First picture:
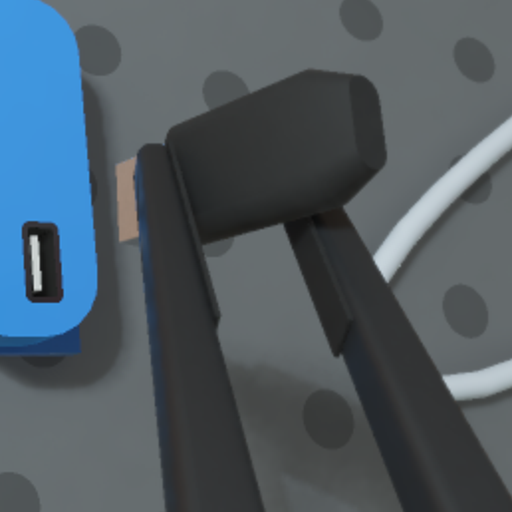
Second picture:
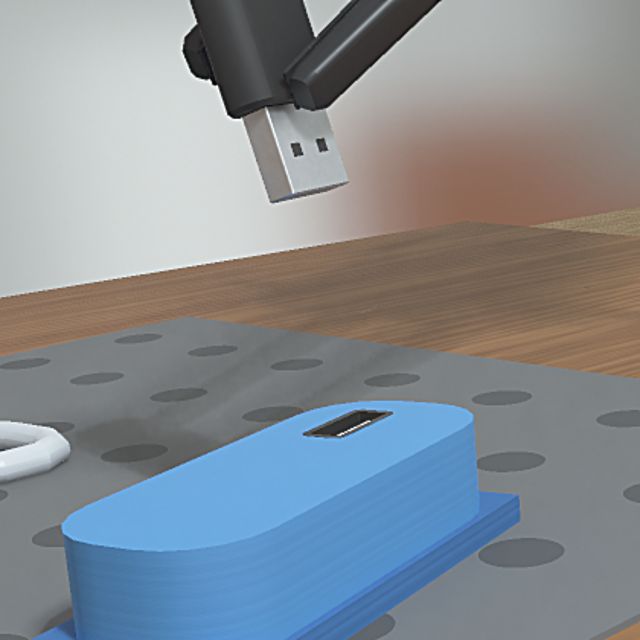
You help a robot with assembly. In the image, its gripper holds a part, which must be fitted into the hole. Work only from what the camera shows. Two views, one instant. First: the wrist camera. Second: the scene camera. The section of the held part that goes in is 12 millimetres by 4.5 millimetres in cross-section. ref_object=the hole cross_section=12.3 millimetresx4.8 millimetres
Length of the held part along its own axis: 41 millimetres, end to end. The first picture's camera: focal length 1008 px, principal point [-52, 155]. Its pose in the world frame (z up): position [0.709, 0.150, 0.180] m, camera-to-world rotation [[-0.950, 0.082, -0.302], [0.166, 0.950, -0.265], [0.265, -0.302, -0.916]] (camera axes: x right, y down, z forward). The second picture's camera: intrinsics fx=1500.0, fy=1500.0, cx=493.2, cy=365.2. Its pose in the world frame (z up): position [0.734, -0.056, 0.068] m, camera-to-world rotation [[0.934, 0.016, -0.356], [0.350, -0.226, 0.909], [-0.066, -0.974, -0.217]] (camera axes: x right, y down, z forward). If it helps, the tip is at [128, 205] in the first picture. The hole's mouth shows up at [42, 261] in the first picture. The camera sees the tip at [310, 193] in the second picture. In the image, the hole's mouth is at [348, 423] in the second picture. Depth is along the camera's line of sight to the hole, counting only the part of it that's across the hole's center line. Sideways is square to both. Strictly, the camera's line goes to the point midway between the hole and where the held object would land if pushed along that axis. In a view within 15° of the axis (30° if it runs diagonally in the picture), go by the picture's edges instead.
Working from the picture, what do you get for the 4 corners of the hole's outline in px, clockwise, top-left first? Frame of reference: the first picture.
[27, 227], [52, 228], [57, 296], [31, 296]
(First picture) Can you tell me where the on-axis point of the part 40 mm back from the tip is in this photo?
[360, 124]
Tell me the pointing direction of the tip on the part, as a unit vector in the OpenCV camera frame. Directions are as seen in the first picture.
[-0.52, 0.27, 0.81]
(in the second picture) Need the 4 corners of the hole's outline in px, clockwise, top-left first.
[309, 434], [358, 411], [386, 413], [338, 436]
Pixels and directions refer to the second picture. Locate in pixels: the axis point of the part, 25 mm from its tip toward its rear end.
[251, 11]
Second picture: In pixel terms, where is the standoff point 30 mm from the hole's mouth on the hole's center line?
[329, 206]
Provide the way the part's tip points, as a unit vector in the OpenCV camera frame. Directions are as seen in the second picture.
[0.30, 0.95, 0.07]
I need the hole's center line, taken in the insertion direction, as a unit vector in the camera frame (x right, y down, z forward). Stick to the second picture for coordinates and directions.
[0.07, 0.97, 0.22]
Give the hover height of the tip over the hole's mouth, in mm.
32.0 mm
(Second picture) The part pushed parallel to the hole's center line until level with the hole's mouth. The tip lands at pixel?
[332, 426]
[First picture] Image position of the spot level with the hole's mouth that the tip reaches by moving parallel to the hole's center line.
[50, 252]
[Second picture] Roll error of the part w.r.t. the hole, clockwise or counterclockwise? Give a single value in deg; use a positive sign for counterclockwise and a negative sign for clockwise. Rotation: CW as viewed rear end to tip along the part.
-4
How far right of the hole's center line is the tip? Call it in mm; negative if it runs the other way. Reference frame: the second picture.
-2.3
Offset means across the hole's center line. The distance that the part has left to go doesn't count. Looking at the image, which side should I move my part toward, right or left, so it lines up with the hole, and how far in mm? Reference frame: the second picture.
Right, 2.3 mm
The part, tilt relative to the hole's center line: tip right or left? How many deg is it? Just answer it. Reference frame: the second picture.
right, 13°
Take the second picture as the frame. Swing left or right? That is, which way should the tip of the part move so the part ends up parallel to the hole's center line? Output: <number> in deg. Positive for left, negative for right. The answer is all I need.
13
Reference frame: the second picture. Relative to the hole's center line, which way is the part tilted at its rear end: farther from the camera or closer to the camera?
farther
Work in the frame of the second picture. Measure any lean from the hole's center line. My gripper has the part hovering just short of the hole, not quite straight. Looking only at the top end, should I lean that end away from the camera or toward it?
Toward the camera.
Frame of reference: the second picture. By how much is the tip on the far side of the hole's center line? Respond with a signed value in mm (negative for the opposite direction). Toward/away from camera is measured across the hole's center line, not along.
-0.5
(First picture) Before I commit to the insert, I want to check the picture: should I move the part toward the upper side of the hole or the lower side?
Move it toward the lower side in the picture.
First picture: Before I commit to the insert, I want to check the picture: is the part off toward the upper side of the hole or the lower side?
It's off toward the upper side in the picture.
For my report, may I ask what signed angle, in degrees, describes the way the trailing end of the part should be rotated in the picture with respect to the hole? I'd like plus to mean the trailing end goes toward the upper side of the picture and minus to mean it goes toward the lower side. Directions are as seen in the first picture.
+8°
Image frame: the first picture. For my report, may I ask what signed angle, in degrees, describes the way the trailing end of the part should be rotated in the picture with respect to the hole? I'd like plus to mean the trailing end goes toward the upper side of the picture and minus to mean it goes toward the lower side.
+8°
